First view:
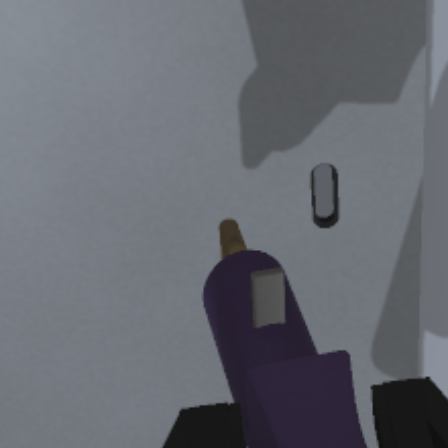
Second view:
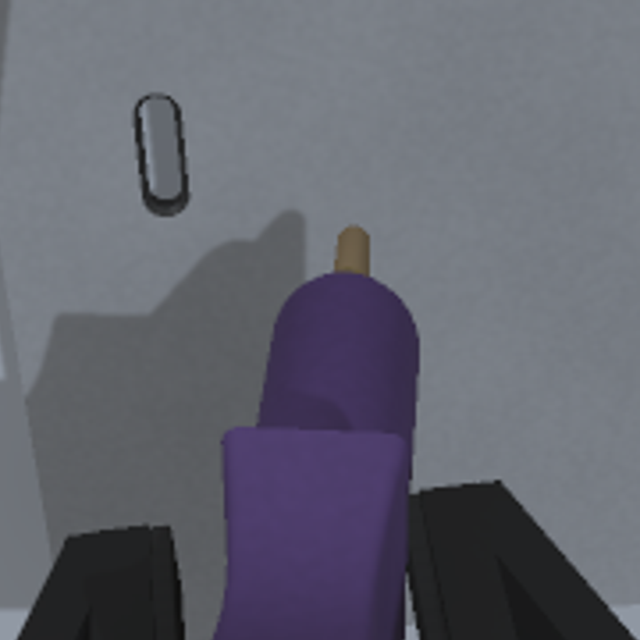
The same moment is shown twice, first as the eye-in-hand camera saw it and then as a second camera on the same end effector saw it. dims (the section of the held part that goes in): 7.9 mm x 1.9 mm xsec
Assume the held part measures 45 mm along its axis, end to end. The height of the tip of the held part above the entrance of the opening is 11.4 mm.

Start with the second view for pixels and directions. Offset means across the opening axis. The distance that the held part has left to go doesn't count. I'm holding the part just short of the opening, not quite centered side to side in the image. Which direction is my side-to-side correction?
Leftward.
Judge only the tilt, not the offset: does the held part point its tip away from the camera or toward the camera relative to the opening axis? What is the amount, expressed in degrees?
0°
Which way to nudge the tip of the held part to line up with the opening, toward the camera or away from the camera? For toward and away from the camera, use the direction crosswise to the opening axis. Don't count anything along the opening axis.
Toward
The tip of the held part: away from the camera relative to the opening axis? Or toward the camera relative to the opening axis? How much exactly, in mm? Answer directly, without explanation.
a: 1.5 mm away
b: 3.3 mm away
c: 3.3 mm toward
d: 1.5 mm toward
b
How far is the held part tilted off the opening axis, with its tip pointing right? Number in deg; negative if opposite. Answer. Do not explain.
9
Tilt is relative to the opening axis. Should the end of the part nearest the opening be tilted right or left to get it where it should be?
left
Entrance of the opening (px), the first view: [325, 196]
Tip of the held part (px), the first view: [229, 247]
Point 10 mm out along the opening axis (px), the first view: [336, 251]
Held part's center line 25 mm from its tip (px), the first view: [289, 416]
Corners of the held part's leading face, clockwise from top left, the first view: [217, 219], [236, 216], [240, 275], [222, 278]
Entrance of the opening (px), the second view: [161, 156]
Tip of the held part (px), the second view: [354, 278]
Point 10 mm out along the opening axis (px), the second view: [163, 237]
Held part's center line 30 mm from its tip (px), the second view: [313, 615]
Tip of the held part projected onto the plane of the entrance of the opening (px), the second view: [338, 184]
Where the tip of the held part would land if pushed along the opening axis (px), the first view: [223, 184]
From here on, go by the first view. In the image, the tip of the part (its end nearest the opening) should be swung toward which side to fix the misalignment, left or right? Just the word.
right
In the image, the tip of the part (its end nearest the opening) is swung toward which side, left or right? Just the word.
left
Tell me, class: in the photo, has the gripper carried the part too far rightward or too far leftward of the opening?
It has carried it too far leftward.
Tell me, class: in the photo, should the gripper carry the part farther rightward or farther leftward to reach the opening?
It should carry it farther rightward.
